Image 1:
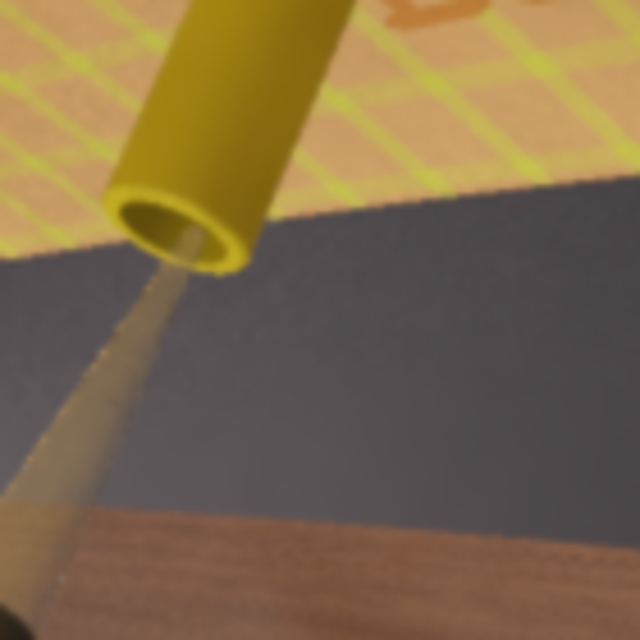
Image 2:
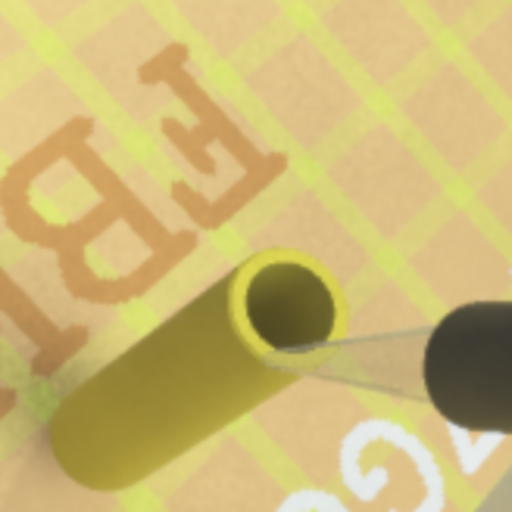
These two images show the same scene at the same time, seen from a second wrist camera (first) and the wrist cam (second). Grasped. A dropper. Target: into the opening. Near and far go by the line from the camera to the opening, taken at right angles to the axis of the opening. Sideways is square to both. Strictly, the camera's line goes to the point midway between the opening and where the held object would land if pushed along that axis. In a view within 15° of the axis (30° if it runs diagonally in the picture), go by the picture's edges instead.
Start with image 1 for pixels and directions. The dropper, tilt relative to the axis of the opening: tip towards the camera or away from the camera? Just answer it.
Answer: Away
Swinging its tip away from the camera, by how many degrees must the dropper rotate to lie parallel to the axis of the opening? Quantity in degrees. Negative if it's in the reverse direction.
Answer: -18
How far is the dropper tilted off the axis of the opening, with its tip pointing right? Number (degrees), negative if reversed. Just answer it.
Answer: 4
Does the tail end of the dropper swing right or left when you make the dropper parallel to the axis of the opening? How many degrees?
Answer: Right, 4°
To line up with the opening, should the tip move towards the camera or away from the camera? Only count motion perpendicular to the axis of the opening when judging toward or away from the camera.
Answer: Away
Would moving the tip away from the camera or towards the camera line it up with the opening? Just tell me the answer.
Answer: Away
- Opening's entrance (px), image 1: (173, 232)
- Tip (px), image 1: (196, 232)
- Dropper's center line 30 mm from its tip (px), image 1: (57, 488)
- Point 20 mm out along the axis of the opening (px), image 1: (87, 426)
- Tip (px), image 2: (269, 358)
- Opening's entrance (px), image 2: (290, 307)
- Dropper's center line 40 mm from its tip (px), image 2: (452, 365)
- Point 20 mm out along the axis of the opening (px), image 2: (377, 246)
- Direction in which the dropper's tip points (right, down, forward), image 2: [-0.61, 0.07, 0.79]
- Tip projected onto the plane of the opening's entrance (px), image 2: (260, 364)
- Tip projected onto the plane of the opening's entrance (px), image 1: (205, 211)
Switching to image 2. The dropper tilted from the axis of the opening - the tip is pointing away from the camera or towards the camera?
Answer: Away
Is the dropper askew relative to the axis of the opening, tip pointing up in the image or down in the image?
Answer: Up
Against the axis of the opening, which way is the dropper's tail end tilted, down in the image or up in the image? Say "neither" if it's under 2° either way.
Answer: Down
